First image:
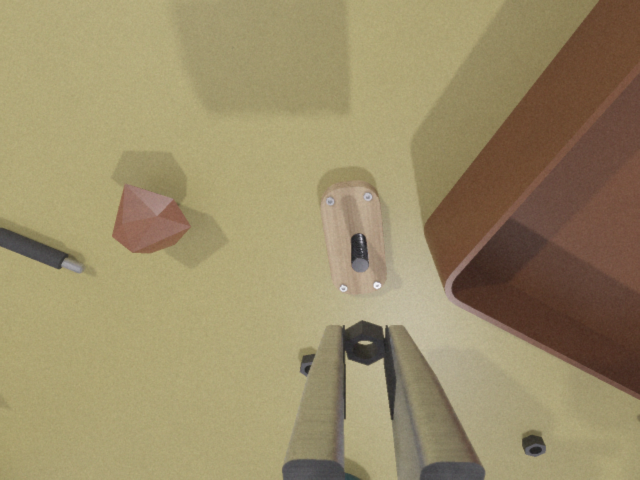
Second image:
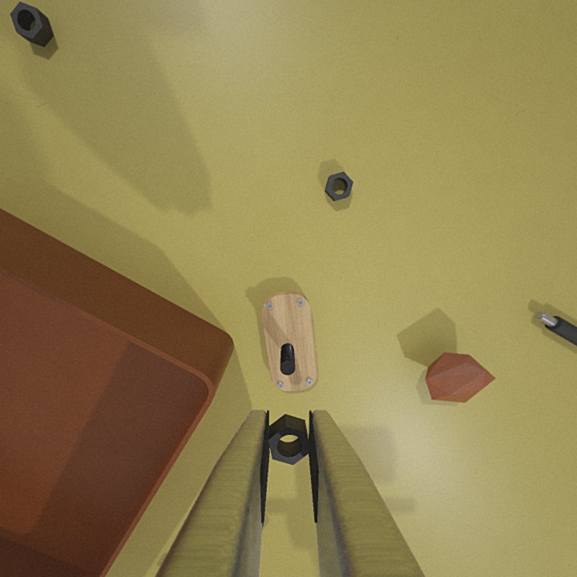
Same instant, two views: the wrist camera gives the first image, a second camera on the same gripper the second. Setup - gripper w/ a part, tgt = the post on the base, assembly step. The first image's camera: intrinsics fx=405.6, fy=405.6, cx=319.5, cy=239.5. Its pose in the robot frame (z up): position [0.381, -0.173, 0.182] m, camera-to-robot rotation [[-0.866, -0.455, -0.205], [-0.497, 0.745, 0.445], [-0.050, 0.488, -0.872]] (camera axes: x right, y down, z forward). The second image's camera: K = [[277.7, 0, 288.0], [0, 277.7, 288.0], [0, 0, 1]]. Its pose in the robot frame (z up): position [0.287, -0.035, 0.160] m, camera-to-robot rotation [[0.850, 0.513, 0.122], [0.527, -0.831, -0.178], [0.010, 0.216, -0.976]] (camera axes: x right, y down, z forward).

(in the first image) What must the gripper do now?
Swing the part's tail end 2.6 degrees to the right, pivoting on its leading end. Then slide it straight on.
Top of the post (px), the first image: (360, 265)
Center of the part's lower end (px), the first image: (365, 335)
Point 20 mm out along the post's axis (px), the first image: (362, 292)
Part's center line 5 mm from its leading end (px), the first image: (365, 346)
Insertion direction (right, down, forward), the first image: [0.05, -0.49, 0.87]
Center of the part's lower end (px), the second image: (288, 431)
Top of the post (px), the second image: (287, 368)
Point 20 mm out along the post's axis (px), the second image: (287, 391)
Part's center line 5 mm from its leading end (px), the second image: (289, 442)
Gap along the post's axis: 44.3 mm
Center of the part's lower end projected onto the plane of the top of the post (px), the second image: (287, 368)
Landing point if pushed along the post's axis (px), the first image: (360, 265)
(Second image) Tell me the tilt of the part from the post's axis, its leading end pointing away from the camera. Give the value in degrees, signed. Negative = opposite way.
1.2
